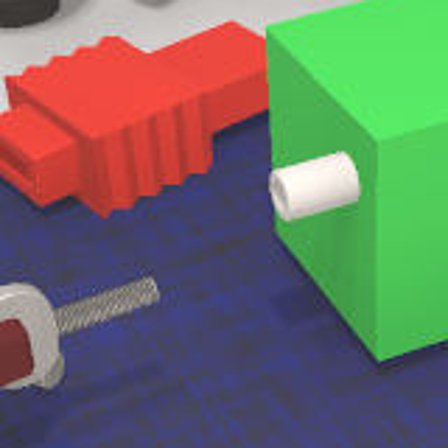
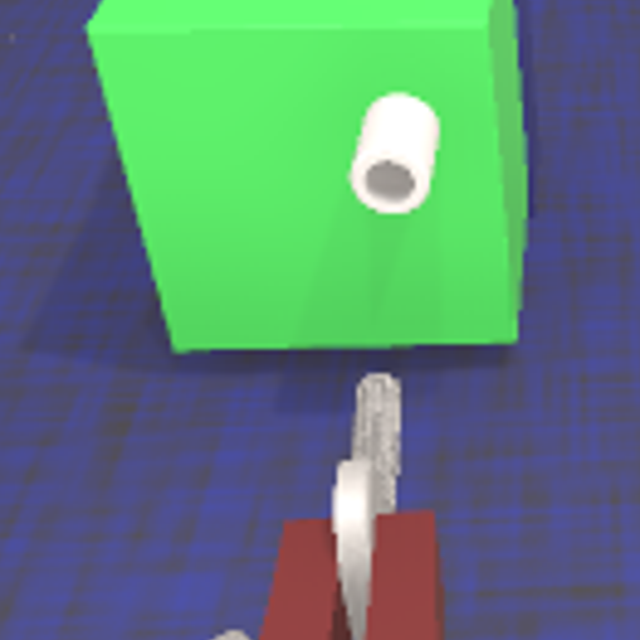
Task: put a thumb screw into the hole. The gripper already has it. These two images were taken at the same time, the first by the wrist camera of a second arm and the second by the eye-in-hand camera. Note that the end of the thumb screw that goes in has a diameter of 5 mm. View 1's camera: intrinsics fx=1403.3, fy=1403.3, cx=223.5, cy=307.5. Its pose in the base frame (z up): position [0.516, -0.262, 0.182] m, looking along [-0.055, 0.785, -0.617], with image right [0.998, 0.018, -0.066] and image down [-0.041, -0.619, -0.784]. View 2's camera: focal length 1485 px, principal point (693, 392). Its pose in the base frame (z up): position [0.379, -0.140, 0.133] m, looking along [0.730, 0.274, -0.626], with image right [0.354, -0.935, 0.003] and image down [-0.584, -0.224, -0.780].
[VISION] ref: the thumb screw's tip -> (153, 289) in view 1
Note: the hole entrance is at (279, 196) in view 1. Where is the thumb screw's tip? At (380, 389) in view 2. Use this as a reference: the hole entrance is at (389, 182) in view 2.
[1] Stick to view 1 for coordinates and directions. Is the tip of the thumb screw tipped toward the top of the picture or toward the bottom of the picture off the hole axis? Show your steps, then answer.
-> Tip at (153, 289)
20 mm back along its center line: (50, 325)
If it were straight, that would be at (47, 320)
The difference has a component of 5.1 px toward the bottom of the picture
At about 5.65 px/mm, that's 5.1 / 5.65 = 0.9 mm
Its tail end leans asin(0.9 / 20) = 3° that way, so its tip points toward the top of the picture
So: up
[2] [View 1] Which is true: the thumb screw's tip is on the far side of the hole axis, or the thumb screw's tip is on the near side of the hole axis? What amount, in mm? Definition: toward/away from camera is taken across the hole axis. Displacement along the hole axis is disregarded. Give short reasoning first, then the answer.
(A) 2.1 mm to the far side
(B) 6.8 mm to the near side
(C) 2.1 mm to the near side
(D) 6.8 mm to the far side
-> View 1: tip at (153, 289), hole at (279, 196)
View 2: tip at (380, 389), hole at (389, 182)
Let g be the gap along the axis, d the offset away from view 1's camera, and s the offset downward in view 1
s ≈ 9.7 mm
In view 1 it looks 26.5 mm out along the axis: 0.95 g + 0.32 d - 0.01 s = 26.5
In view 2 it looks 4.0 mm across the axis (right is positive): -0.58 d + 0.82 s = 4.0
Solving: g = 25.7 mm, d = 6.8 mm
So: D
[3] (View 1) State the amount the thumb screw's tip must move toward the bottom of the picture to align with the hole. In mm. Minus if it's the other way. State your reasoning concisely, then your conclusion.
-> Tip at (153, 289), hole at (279, 196)
Gap along the axis ≈ 25.7 mm
Pushed straight in, it lands at (282, 250)
Its miss has a component of 52.9 px toward the bottom of the picture
Scale that way ≈ 5.46 px/mm
Offset = 52.9 / 5.46 = 9.7 mm
So: -9.7
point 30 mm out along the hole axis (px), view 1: (123, 241)
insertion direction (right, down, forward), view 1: [0.92, -0.28, 0.26]
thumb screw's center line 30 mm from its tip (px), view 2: (365, 580)
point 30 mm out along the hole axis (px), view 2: (356, 327)
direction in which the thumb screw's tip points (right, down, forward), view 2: [-0.12, -0.62, 0.77]
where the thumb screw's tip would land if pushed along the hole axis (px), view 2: (404, 263)
